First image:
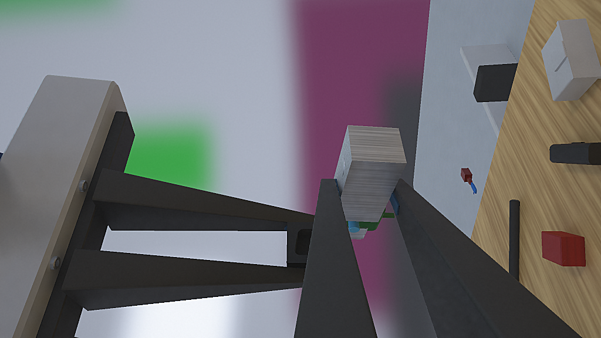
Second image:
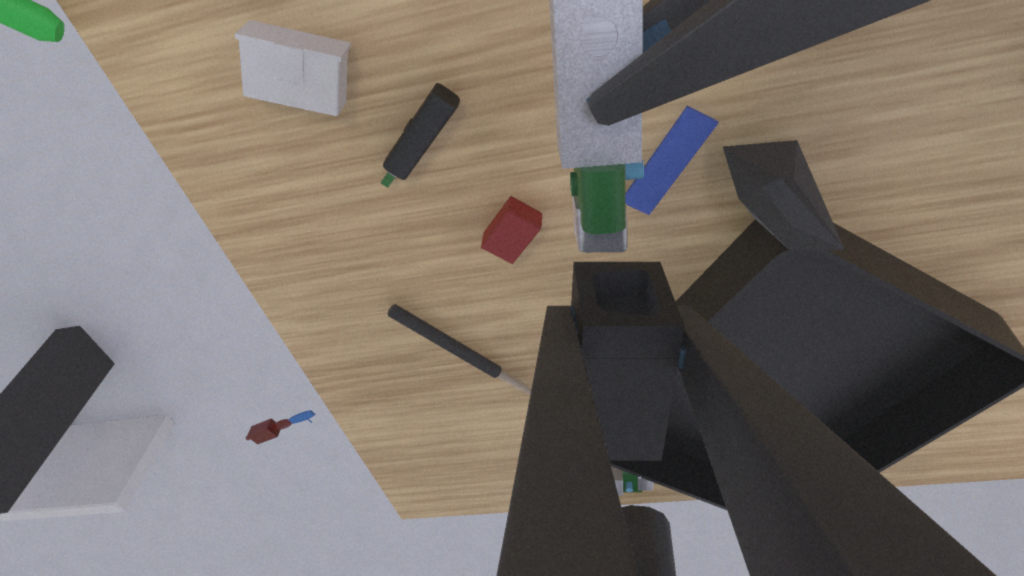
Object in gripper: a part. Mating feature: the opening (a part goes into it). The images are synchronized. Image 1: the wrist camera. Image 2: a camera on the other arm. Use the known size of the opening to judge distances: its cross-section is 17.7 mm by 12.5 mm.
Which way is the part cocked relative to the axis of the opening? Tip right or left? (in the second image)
Right
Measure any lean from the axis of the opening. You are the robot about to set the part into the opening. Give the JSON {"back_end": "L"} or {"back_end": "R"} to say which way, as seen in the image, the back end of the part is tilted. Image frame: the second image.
{"back_end": "L"}
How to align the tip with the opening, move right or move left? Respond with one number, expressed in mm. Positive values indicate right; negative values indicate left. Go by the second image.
6
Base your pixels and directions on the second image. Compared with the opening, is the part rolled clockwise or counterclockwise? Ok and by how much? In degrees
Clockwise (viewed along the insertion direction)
0°
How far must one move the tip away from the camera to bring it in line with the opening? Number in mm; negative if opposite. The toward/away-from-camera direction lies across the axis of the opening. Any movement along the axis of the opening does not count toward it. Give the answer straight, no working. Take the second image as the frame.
-13
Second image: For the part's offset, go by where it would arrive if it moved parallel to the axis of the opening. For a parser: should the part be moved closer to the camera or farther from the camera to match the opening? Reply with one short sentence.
It should be moved closer to the camera.
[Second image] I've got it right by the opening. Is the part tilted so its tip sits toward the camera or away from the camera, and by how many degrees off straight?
Tip toward the camera, 4°
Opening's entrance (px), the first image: (314, 241)
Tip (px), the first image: (345, 228)
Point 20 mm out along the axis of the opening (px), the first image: (315, 222)
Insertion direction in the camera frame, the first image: [0.00, 0.56, 0.83]
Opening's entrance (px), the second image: (624, 291)
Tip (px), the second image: (599, 240)
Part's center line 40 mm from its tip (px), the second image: (594, 51)
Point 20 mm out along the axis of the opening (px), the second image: (634, 203)
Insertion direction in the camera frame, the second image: [0.00, 0.85, 0.53]
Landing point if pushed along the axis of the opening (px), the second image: (598, 258)
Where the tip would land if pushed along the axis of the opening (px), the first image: (344, 233)
